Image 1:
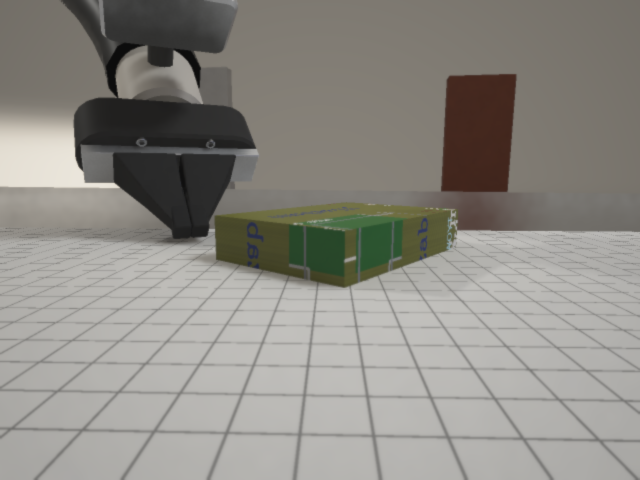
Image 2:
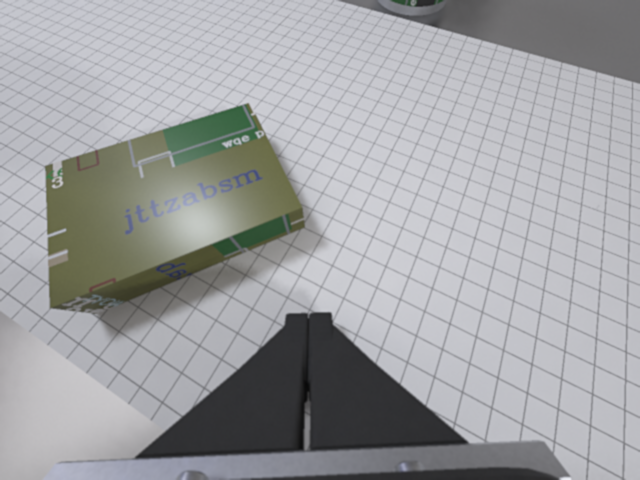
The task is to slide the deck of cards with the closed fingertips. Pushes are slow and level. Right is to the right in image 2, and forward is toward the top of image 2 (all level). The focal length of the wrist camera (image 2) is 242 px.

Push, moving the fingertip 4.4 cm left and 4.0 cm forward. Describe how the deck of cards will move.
It slides along with almost no turn.
